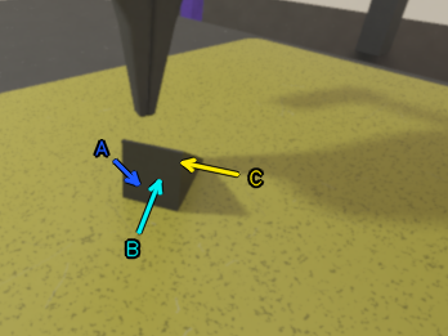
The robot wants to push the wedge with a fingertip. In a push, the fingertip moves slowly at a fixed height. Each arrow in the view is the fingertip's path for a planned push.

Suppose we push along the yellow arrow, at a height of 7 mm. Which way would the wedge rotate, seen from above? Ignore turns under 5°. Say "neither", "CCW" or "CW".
CCW
